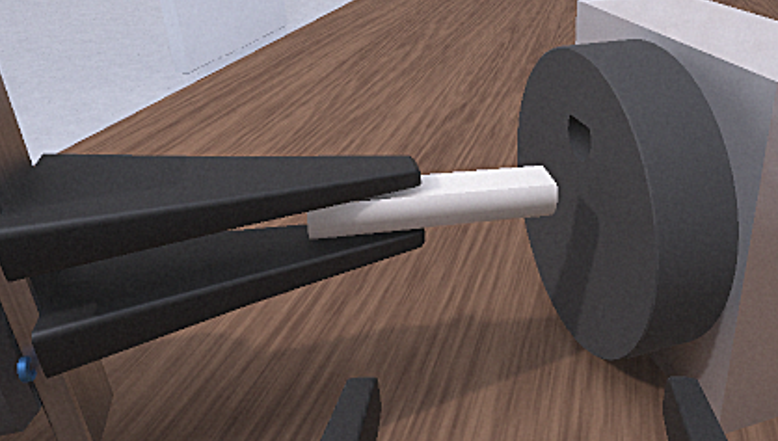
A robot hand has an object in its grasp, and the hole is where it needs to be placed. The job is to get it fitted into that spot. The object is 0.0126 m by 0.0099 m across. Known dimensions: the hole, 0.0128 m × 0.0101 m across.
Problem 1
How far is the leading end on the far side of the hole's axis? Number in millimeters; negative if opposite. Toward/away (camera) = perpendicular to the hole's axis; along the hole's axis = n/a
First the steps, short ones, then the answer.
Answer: Leading end at (548, 188), hole at (579, 135)
Gap along the axis ≈ 11.9 mm
Pushed straight in, it lands at (593, 180)
Its miss has a component of 7.5 px nearer to the camera
Scale that way ≈ 1.75 px/mm
Offset = 7.5 / 1.75 = 4.3 mm
Answer: -4.3
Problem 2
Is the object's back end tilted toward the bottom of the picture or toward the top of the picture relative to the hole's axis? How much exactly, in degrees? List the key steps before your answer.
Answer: Leading end at (548, 188)
30 mm back along its center line: (420, 199)
If it were straight, that would be at (423, 209)
The difference has a component of 10.1 px toward the top of the picture
At about 4.52 px/mm, that's 10.1 / 4.52 = 2.2 mm
Its back end leans asin(2.2 / 30) = 4° that way, so its leading end points toward the bottom of the picture
Answer: 4° up
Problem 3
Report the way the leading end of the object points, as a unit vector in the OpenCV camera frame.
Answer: [0.96, -0.08, 0.27]
